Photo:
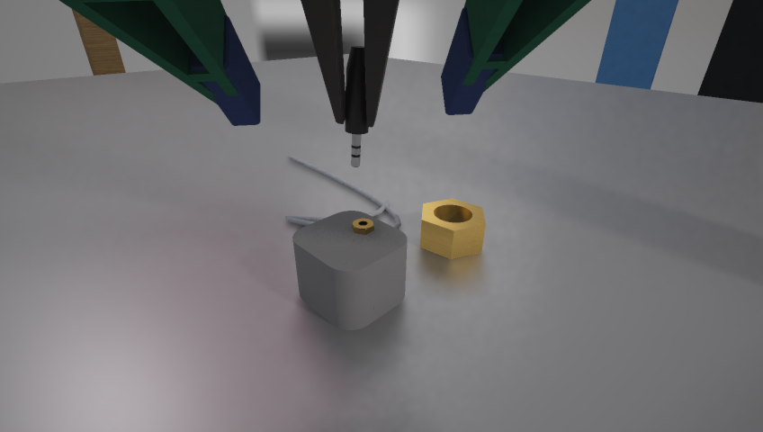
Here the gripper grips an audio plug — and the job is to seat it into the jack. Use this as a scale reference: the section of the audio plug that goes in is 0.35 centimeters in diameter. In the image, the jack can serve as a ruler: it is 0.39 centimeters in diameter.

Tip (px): (355, 166)
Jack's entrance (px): (363, 223)
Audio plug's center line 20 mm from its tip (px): (357, 114)
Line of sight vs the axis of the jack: 61°
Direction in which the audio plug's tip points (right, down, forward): [-0.06, 0.88, 0.48]
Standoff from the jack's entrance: 26 mm
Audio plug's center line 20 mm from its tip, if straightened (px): (354, 114)
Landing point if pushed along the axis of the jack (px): (357, 225)

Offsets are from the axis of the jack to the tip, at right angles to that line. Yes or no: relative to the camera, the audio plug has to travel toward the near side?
No
